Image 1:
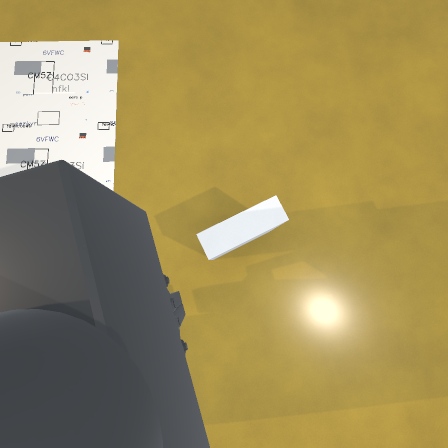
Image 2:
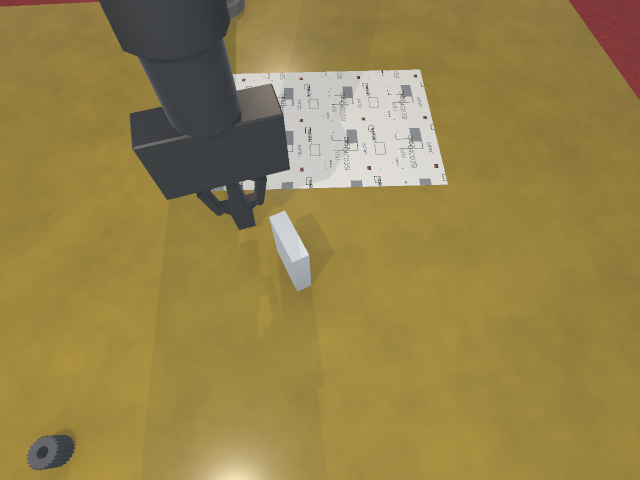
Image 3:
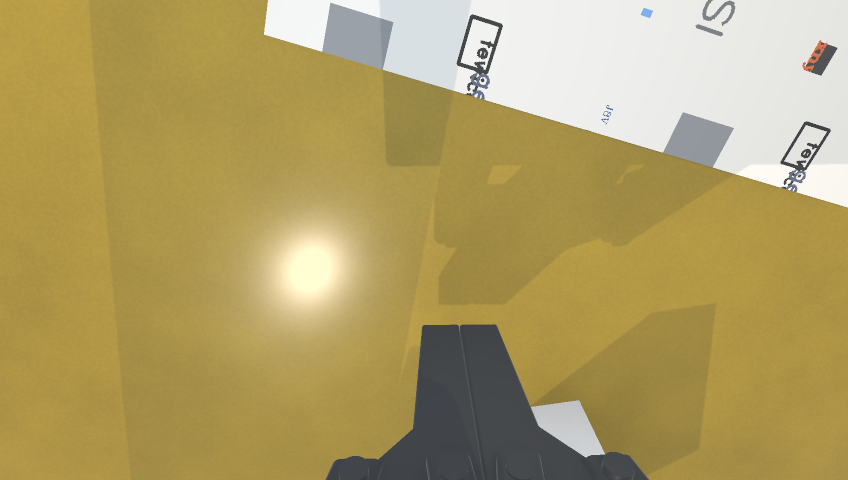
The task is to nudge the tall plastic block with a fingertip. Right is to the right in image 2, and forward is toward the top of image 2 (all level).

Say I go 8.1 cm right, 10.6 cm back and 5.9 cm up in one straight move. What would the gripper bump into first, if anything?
The tall plastic block
